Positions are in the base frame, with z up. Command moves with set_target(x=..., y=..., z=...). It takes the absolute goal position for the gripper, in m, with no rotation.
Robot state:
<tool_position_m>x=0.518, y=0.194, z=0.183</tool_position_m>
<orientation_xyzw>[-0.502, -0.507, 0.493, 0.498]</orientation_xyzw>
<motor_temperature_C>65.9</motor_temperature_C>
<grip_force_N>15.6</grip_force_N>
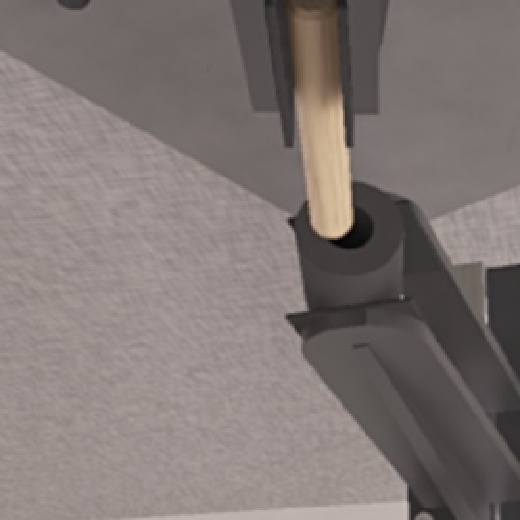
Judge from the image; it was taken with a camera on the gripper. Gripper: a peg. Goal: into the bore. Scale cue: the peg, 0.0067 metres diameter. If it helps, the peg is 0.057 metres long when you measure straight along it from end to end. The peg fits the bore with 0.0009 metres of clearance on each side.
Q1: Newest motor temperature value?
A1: 65.9 C
